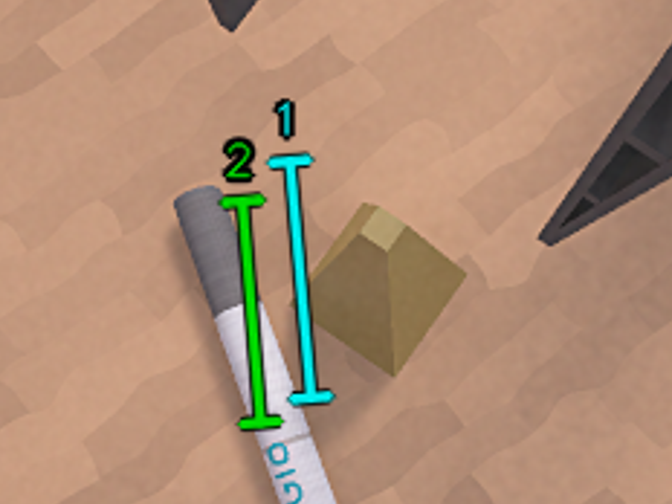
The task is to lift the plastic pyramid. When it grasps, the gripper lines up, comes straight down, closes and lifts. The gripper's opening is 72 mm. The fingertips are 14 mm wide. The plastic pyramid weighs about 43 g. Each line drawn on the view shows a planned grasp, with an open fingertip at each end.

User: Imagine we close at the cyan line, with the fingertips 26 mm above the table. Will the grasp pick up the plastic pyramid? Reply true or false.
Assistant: false
